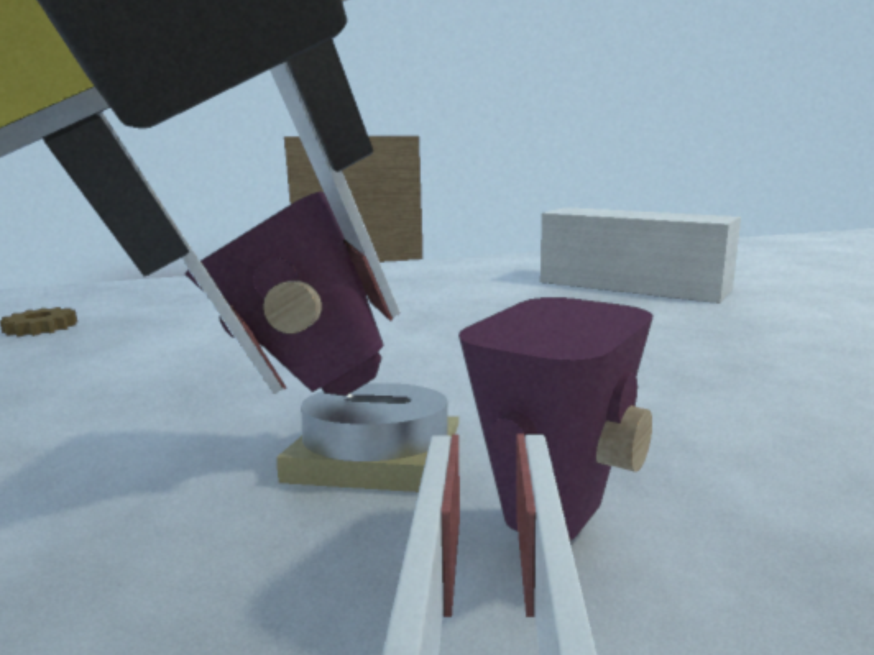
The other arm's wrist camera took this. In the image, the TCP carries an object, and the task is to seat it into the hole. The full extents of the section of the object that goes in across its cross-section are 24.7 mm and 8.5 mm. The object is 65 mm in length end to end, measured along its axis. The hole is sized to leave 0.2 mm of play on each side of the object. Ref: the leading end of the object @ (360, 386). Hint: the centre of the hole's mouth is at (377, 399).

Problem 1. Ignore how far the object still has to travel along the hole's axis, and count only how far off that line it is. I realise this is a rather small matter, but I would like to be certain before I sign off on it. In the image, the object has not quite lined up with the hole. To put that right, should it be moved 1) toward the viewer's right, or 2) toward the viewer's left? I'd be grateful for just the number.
1
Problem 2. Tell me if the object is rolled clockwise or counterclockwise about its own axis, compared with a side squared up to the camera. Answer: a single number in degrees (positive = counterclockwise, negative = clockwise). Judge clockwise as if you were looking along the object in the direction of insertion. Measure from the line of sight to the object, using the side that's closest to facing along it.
-12
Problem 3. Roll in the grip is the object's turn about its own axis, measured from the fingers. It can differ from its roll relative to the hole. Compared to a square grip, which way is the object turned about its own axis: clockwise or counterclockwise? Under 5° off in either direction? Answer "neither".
clockwise
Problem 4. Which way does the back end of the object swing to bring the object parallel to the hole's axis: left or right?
right
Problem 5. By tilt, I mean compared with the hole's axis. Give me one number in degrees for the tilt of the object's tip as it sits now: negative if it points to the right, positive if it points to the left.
-31°
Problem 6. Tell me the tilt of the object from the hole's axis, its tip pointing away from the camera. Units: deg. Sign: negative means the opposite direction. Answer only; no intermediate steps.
-7
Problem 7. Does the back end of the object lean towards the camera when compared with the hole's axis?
no
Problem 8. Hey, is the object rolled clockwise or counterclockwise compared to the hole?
counterclockwise
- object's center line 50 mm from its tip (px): (284, 269)
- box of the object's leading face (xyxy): [344, 375, 376, 397]
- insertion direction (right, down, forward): [-0.01, 0.98, 0.19]
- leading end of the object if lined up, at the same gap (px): (377, 385)
